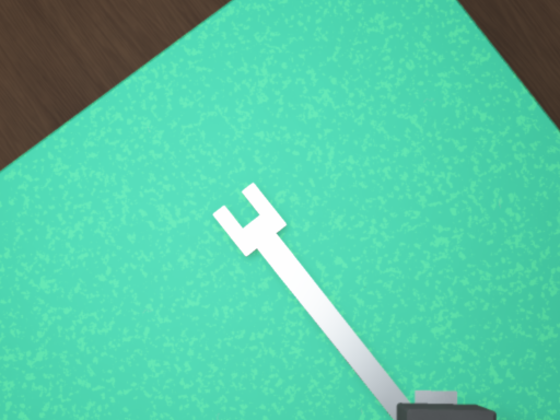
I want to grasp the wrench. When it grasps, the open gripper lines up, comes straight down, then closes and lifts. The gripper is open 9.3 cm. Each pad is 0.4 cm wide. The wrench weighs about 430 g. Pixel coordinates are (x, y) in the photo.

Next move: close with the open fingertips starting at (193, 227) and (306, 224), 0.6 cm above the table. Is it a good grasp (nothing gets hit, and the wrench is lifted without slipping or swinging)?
No.
